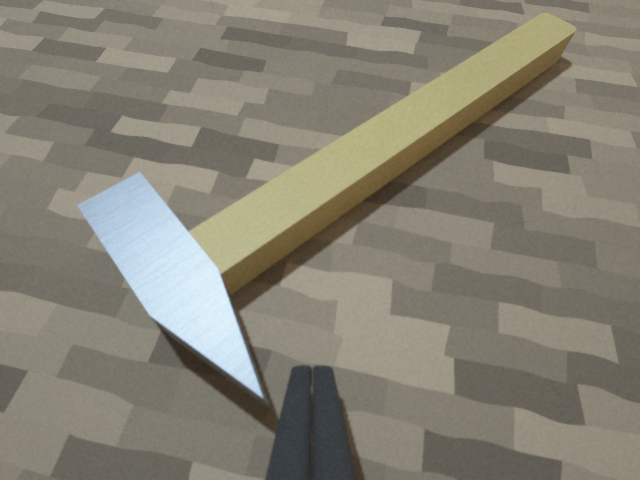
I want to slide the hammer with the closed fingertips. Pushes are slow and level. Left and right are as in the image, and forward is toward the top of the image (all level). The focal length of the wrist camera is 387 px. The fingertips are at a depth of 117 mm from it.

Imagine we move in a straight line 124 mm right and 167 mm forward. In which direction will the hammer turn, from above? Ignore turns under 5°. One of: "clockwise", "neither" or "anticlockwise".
neither
